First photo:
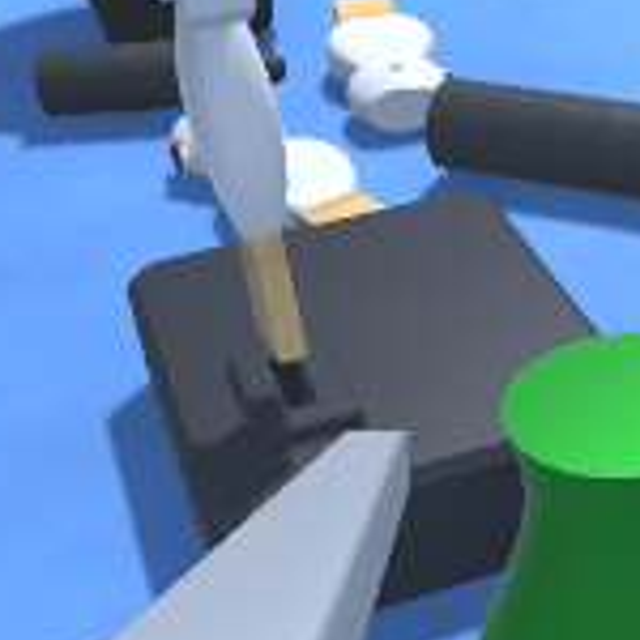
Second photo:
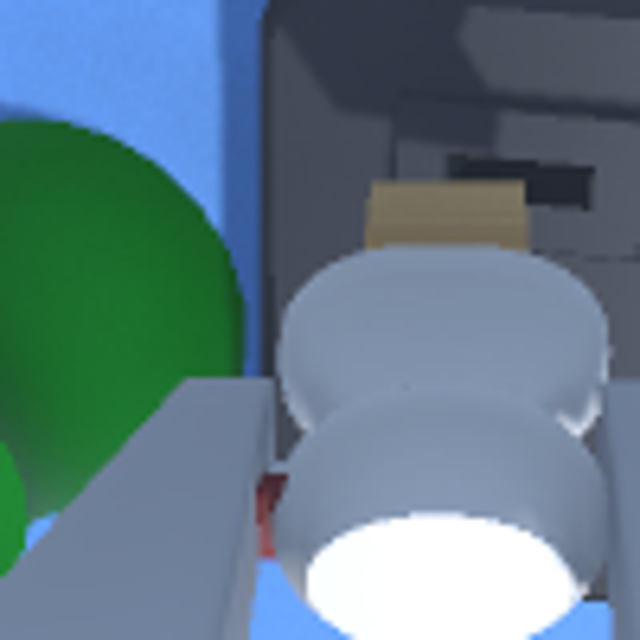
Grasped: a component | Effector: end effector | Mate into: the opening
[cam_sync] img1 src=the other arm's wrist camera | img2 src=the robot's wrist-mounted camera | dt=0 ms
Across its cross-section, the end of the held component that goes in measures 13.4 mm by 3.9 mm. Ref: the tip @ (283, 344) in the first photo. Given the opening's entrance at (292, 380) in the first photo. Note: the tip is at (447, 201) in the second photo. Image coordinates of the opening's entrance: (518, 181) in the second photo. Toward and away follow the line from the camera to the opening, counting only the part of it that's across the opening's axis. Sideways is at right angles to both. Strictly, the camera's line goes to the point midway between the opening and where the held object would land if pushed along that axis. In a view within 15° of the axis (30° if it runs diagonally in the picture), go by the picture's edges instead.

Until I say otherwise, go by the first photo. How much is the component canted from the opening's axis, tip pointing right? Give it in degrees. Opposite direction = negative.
+1.3

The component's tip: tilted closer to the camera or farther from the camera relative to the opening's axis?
closer

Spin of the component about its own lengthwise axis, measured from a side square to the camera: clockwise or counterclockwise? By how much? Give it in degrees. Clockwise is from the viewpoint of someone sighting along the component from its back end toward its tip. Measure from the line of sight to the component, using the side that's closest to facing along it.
counterclockwise, 7.2°

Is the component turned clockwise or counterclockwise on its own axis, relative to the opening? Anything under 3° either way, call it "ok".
ok

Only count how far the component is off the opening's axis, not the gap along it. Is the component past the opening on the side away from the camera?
No

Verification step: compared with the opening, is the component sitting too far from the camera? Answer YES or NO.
NO
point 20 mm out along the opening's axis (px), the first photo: (267, 256)
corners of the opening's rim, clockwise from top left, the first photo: (267, 360), (296, 352), (319, 401), (288, 409)
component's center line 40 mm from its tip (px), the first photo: (216, 50)
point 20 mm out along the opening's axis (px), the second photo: (477, 261)
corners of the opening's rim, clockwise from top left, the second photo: (445, 153), (593, 166), (591, 210), (444, 196)
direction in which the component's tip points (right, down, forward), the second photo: [0.01, -0.39, 0.92]
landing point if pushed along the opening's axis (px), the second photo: (467, 168)
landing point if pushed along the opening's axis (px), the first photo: (294, 399)

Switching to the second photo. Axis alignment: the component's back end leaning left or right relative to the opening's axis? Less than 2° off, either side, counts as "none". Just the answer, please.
right
